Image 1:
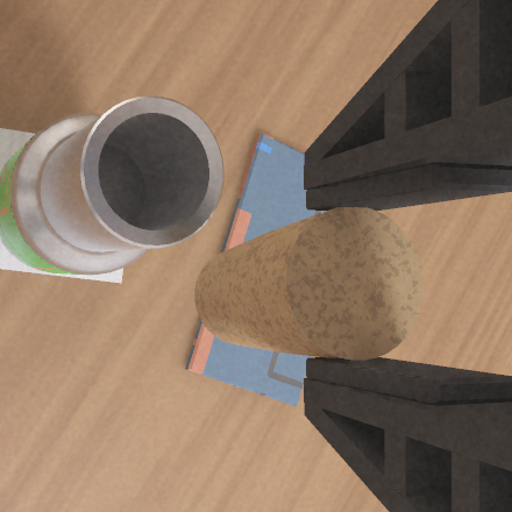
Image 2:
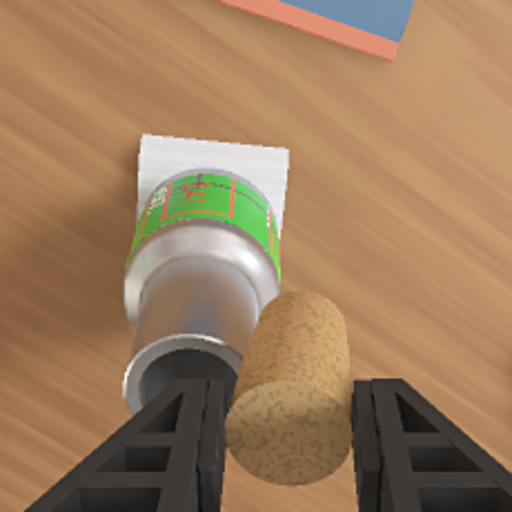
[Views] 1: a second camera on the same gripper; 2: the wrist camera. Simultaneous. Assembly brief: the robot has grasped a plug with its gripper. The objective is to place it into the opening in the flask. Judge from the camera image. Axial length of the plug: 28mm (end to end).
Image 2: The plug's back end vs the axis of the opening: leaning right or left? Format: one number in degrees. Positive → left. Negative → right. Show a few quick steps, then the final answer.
Tip at (301, 330)
20 mm back along its center line: (292, 400)
If it were straight, that would be at (306, 400)
The difference has a component of 13.8 px left
At about 7.1 px/mm, that's 13.8 / 7.1 = 1.9 mm
Its back end leans asin(1.9 / 20) = 5° that way, so its tip points right
So: 5
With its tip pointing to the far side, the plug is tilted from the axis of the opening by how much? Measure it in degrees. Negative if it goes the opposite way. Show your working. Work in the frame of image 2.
If it were straight, the plug would be seen about 29° from end-on
It's seen about 29° from end-on
Its back end leans 29 - 29 = 0°
So: 0
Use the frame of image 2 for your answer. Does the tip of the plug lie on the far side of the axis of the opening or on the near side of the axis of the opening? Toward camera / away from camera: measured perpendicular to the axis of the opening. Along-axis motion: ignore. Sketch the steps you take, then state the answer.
Image 2: tip at (301, 330), opening at (190, 393)
Image 1: tip at (239, 296), opening at (154, 171)
Let g be the gap along the axis, d the offset away from image 2's camera, and s the offset to the right in image 2
s ≈ 17.6 mm
In image 2 it looks -11.7 mm out along the axis: 0.54 g + 0.83 d - 0.08 s = -11.7
In image 1 it looks 5.9 mm out along the axis: 0.36 g - 0.86 d - 0.36 s = 5.9
Solving: g = 1.7 mm, d = -13.5 mm
So: Near side
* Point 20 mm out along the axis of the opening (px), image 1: (212, 151)
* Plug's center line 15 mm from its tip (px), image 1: (292, 290)
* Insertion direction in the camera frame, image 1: [-0.22, -0.02, 0.97]
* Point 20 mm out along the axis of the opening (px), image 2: (182, 466)
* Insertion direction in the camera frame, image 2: [-0.02, -0.51, 0.86]
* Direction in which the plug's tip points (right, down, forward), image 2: [0.07, -0.51, 0.86]
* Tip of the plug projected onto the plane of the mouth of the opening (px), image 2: (301, 325)
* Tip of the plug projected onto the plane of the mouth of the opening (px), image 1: (233, 296)
